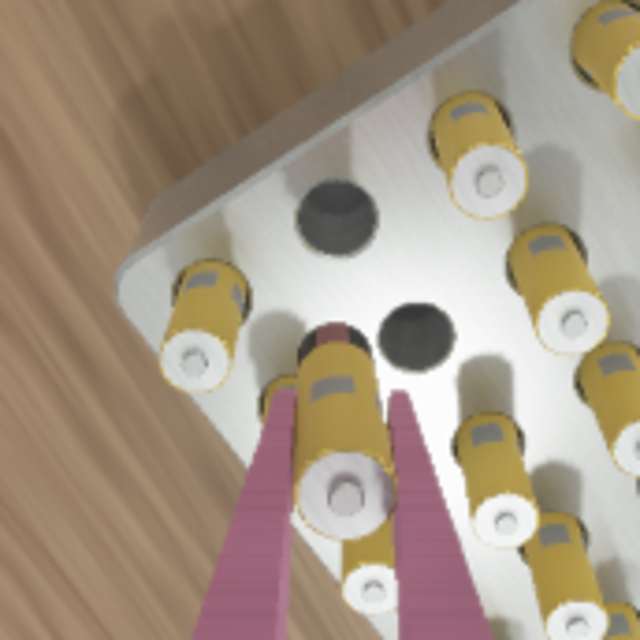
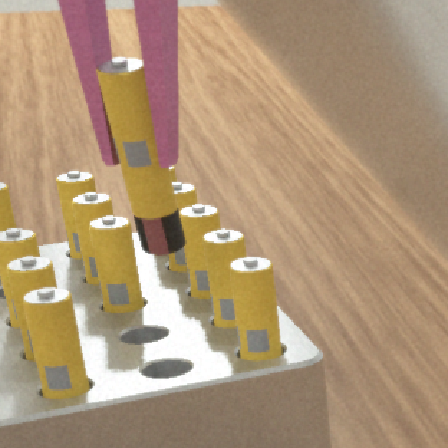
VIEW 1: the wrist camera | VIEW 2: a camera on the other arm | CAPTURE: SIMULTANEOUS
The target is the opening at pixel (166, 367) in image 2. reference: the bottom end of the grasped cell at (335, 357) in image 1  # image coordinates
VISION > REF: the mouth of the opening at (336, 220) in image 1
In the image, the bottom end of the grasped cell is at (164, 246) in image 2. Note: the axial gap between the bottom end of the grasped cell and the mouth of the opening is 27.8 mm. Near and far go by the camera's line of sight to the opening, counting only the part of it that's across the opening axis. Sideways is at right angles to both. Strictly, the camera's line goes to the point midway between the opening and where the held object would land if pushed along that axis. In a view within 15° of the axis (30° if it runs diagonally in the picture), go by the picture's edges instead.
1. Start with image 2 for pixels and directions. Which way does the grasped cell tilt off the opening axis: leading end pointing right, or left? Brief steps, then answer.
Leading end at (164, 246)
30 mm back along its center line: (135, 126)
If it were straight, that would be at (144, 121)
The difference has a component of 10.5 px left
At about 4.59 px/mm, that's 10.5 / 4.59 = 2.3 mm
Its back end leans asin(2.3 / 30) = 4° that way, so its leading end points right
Final answer: right

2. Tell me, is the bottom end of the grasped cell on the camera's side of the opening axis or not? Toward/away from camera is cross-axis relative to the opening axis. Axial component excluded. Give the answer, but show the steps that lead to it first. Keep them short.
Image 2: leading end at (164, 246), opening at (166, 367)
Image 1: leading end at (335, 357), opening at (336, 220)
Let g be the gap along the axis, d the offset away from image 2's camera, and s the offset to the right in image 2
s ≈ 3.8 mm
In image 2 it looks 29.2 mm out along the axis: 0.92 g + 0.4 d = 29.2
In image 1 it looks 18.4 mm out along the axis: 0.32 g + 0.87 d + 0.37 s = 18.4
Solving: g = 27.7 mm, d = 9.4 mm
Final answer: no

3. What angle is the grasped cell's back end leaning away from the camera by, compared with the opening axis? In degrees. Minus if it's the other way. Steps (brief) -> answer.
If it were straight, the grasped cell would be seen about 72° from end-on
It's seen about 65° from end-on
Its back end leans 72 - 65 = 7° towards the camera, so its leading end points away from the camera
Final answer: -7

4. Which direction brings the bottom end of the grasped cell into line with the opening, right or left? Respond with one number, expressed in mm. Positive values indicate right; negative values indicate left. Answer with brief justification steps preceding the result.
Leading end at (164, 246), opening at (166, 367)
Gap along the axis ≈ 27.8 mm
Pushed straight in, it lands at (180, 351)
Its miss has a component of 16.0 px right
Scale that way ≈ 4.18 px/mm
Offset = 16.0 / 4.18 = 3.8 mm
Final answer: -3.8
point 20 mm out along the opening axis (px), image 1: (336, 267)
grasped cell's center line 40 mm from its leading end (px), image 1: (344, 479)
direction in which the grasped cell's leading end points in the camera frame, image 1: [-0.03, -0.36, 0.93]
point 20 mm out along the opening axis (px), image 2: (154, 291)
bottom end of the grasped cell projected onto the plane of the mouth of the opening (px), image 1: (336, 281)
